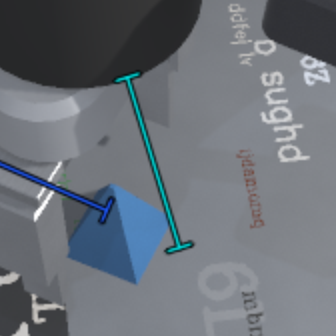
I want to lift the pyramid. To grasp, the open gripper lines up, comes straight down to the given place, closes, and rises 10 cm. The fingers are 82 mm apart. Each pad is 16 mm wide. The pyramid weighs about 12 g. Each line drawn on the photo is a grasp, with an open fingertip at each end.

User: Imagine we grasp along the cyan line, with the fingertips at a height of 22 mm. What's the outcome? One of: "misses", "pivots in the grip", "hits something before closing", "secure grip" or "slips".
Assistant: misses
